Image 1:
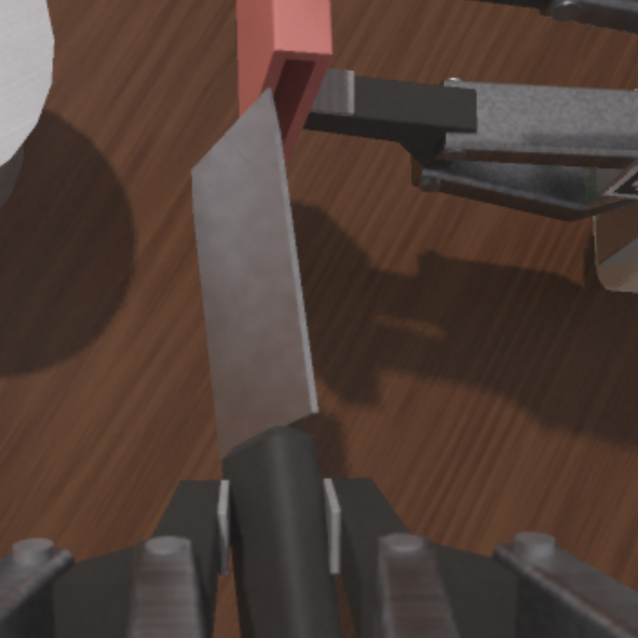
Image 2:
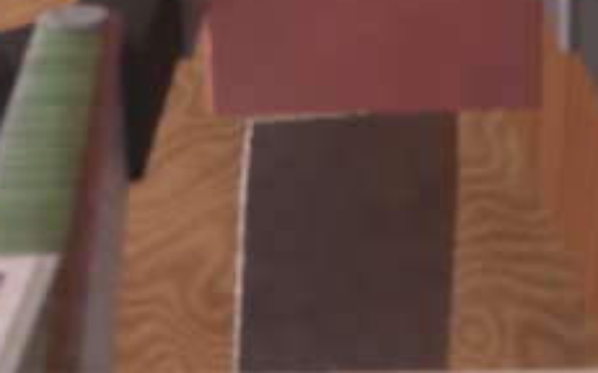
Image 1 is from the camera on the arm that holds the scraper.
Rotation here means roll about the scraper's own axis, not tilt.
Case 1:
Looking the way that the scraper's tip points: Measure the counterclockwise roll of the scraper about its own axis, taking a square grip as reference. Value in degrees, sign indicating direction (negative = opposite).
-31
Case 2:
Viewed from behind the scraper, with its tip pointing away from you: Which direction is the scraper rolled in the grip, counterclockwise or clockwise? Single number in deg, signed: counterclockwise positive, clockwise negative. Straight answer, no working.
-31
